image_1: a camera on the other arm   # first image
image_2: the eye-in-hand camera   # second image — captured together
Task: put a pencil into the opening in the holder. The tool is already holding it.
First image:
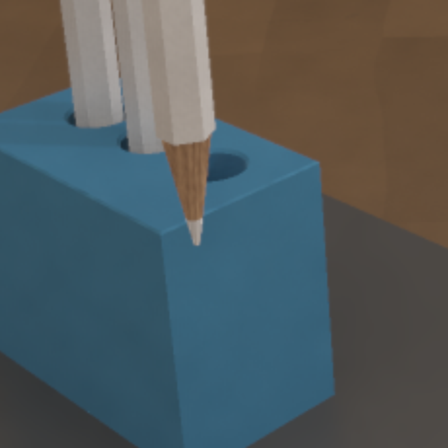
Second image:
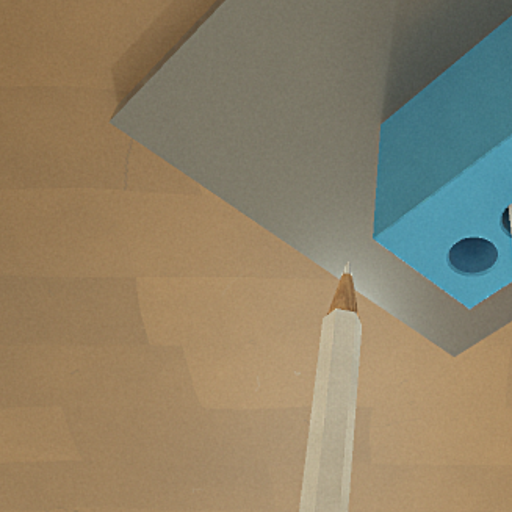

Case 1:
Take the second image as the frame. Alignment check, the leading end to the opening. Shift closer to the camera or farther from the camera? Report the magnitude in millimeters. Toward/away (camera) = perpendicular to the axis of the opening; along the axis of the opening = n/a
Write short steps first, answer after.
The second image: leading end at x=348, y=263, opening at x=473, y=257
The first image: leading end at x=196, y=244, opening at x=211, y=164
Let g be the gap along the axis, d the offset away from the second image's camera, and s the offset to the right in the second image
s ≈ -28.0 mm
In the second image it looks -0.4 mm out along the axis: 0.69 g + 0.72 d + 0.08 s = -0.4
In the first image it looks -11.1 mm out along the axis: 0.9 g - 0.07 d + 0.42 s = -11.1
Solving: g = 0.9 mm, d = 1.7 mm
Answer: closer, 1.7 mm

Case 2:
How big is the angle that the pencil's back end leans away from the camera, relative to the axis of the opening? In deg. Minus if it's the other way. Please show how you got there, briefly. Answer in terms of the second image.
If it were straight, the pencil would be seen about 44° from end-on
It's seen about 44° from end-on
Its back end leans 44 - 44 = 0°
Answer: 0

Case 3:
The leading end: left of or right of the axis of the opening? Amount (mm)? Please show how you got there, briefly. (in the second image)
Leading end at x=348, y=263, opening at x=473, y=257
Gap along the axis ≈ 1.0 mm
Pushed straight in, it lands at x=348, y=259
Its miss has a component of 124.7 px left
Scale that way ≈ 4.46 px/mm
Offset = 124.7 / 4.46 = 28.0 mm
Answer: left, 28.0 mm
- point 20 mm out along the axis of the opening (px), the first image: x=201, y=49
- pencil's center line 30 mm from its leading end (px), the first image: x=177, y=49
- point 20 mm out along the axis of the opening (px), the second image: x=477, y=324
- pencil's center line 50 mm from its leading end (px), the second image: x=329, y=458
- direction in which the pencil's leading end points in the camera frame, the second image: [-0.01, -0.63, 0.78]
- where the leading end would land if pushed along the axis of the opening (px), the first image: x=197, y=250
